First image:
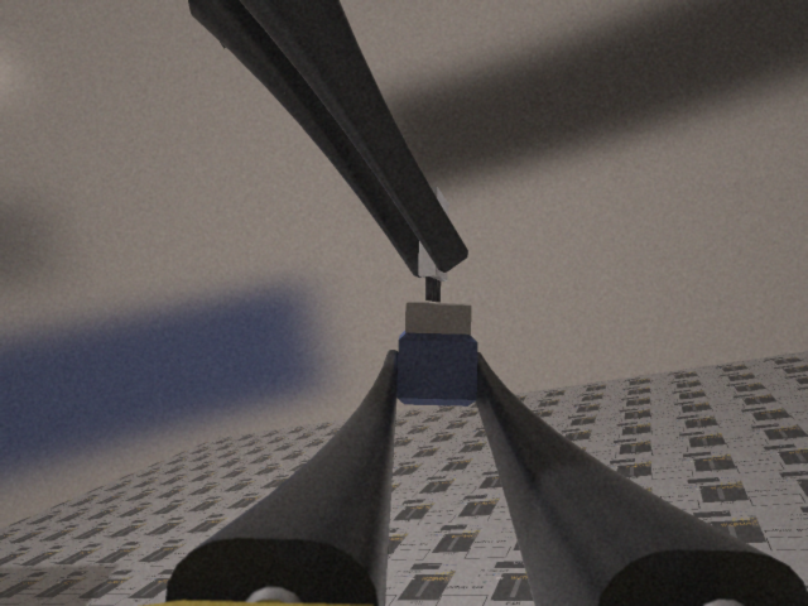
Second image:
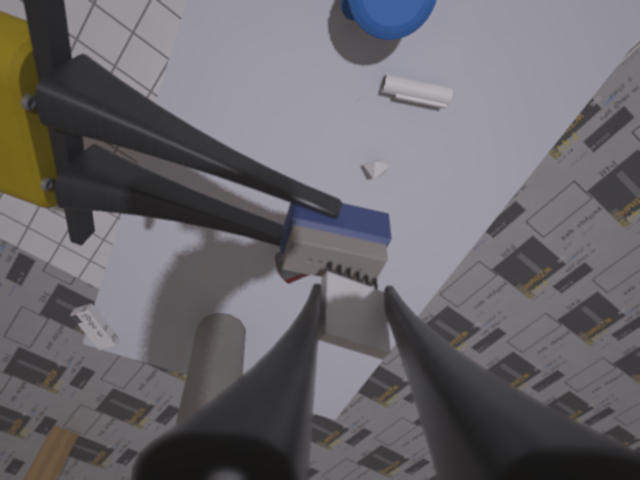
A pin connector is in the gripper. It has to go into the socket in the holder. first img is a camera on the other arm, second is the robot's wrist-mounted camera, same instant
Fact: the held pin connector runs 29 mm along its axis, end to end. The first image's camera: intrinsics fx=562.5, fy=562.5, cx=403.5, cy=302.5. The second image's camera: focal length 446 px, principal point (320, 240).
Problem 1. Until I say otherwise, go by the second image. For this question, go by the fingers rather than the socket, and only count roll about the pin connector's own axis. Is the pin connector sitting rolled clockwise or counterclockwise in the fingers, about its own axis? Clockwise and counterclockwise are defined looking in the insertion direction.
Clockwise

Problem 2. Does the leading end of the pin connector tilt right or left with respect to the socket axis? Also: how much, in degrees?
0°

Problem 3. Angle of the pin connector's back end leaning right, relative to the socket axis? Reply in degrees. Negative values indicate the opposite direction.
0

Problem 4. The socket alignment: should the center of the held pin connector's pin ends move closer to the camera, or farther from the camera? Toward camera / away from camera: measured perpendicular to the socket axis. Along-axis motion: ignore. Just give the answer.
Closer

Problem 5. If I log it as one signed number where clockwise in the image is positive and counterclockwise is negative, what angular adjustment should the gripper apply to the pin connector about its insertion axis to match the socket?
-12°

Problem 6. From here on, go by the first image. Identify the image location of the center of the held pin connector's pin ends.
(433, 301)

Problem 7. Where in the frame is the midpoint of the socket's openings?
(435, 304)

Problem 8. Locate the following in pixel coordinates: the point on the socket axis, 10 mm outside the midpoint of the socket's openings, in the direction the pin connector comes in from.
(435, 266)

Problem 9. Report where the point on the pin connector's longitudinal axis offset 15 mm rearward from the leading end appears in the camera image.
(434, 247)

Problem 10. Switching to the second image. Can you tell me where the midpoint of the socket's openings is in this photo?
(334, 265)

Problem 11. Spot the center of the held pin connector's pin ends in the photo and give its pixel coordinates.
(353, 271)

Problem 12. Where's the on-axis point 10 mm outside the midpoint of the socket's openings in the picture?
(333, 288)

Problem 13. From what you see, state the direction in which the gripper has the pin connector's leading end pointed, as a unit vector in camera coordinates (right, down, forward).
[0.03, -0.71, 0.70]

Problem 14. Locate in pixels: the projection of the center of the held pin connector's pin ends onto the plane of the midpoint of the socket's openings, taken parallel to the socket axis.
(353, 268)

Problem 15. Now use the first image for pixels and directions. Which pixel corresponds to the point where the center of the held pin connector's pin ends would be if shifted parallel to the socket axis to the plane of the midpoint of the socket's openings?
(433, 304)
